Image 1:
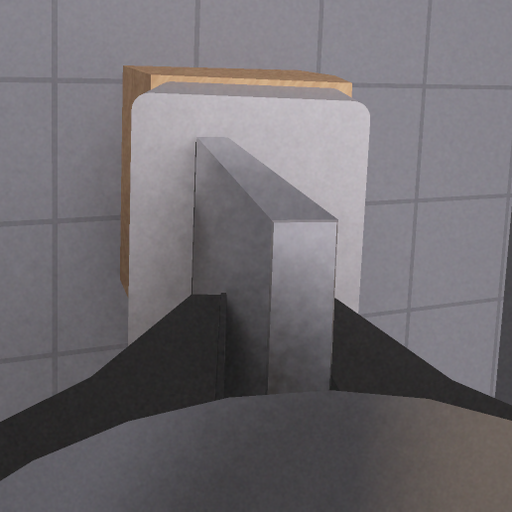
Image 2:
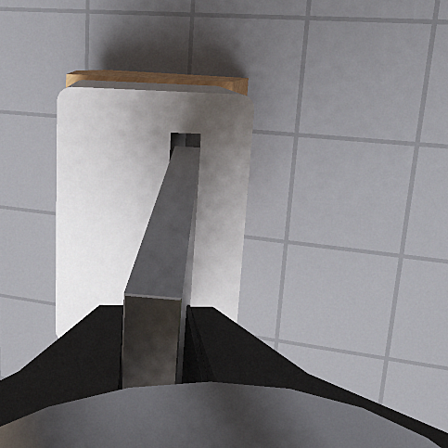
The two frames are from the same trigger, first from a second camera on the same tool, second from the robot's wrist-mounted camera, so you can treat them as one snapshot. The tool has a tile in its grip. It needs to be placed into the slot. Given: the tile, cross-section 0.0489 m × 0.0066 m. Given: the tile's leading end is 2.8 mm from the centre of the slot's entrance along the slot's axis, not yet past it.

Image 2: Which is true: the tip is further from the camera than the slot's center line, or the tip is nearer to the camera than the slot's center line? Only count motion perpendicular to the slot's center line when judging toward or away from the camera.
Further

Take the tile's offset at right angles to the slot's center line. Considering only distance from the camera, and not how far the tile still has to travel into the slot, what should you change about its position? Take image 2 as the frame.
Move it closer to the camera

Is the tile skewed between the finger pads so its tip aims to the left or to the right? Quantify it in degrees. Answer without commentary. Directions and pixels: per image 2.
8° right

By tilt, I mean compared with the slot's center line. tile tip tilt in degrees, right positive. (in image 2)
10
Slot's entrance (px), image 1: (210, 255)
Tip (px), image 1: (208, 249)
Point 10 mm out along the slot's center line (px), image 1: (207, 270)
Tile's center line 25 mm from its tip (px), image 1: (223, 285)
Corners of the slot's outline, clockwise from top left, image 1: (195, 141), (232, 143), (225, 363), (189, 362)
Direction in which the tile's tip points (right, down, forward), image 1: [-0.21, -0.09, 0.97]
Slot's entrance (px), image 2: (180, 224)
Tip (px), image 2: (182, 235)
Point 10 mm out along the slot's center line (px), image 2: (184, 236)
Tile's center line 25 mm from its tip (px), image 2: (176, 276)
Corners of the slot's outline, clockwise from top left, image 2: (170, 132), (201, 133), (190, 309), (161, 309)
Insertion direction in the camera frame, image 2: [-0.09, -0.21, 0.97]
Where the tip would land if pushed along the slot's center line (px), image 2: (181, 232)
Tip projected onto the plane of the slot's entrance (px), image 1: (209, 245)

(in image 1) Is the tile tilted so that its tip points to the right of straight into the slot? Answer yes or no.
no
